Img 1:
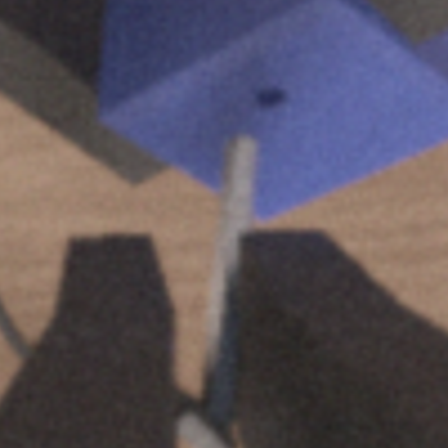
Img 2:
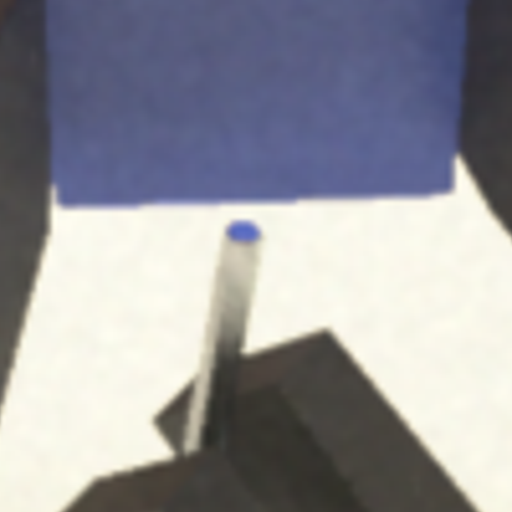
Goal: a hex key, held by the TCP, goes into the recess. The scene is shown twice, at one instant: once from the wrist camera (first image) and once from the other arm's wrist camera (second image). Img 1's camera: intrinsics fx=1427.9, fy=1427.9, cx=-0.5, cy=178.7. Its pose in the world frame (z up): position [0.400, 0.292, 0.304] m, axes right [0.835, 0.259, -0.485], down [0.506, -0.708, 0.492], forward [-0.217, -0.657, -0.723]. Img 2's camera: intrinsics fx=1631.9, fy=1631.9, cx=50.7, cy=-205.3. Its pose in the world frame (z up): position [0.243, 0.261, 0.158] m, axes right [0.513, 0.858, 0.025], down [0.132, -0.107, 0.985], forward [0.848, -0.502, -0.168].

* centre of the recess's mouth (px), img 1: (270, 100)
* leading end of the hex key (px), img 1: (243, 142)
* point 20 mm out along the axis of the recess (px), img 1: (269, 249)
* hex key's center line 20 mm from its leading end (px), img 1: (227, 306)
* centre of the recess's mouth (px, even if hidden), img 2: (263, 157)
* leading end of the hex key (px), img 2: (244, 230)
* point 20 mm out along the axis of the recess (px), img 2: (259, 332)
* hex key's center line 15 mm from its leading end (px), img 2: (221, 355)
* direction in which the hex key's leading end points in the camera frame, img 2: [0.10, -0.91, -0.40]
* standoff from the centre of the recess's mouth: 6.3 mm
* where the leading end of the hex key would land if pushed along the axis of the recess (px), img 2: (245, 172)
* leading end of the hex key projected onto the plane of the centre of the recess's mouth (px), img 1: (244, 97)

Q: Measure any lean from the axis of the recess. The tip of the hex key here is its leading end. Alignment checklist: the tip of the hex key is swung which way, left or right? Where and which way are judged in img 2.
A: right

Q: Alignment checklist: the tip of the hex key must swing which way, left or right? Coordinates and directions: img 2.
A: left

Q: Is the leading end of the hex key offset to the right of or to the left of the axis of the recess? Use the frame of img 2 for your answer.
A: left

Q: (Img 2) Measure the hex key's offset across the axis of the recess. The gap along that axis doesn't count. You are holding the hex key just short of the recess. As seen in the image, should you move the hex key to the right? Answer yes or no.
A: Yes

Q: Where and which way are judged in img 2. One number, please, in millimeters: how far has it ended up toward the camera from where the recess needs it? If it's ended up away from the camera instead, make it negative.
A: +2.6 mm

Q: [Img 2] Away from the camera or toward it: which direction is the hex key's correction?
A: Away from the camera.

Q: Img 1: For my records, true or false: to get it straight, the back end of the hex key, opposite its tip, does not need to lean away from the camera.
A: True

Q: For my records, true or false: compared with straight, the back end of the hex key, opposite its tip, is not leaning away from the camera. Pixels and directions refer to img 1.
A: False

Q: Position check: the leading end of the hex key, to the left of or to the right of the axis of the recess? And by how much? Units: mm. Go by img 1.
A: left, 3.0 mm
